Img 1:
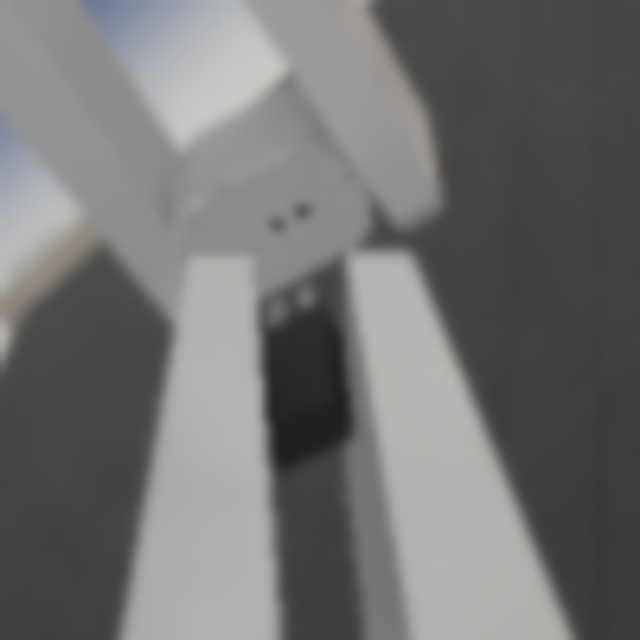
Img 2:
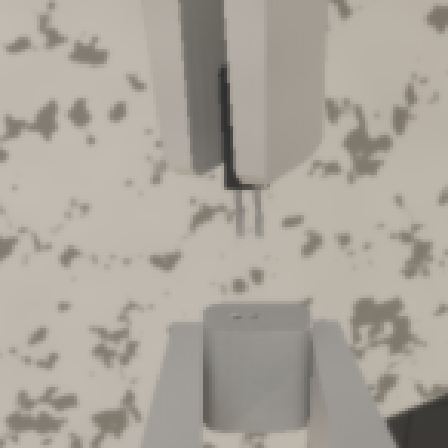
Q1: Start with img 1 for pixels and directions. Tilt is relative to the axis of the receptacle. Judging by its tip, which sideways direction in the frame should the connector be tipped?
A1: Right
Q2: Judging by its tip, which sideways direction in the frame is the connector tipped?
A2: Left
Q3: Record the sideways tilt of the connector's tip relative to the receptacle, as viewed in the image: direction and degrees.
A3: Left, 3°
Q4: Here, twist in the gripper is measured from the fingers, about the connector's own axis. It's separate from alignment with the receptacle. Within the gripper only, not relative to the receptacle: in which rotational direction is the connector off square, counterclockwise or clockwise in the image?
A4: Counterclockwise
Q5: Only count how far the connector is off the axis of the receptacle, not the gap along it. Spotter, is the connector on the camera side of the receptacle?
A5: No
